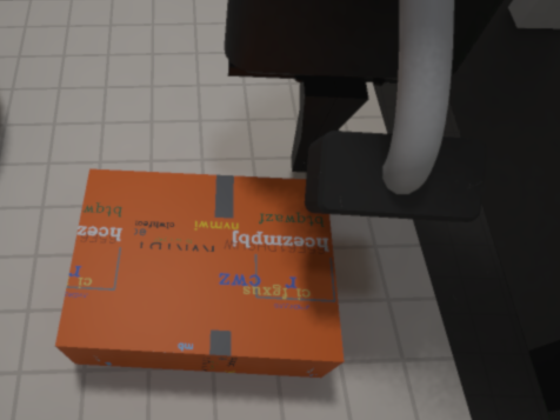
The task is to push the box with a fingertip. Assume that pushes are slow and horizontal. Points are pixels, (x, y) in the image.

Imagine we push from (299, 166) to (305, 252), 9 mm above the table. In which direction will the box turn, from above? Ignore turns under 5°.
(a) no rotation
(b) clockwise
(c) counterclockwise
b
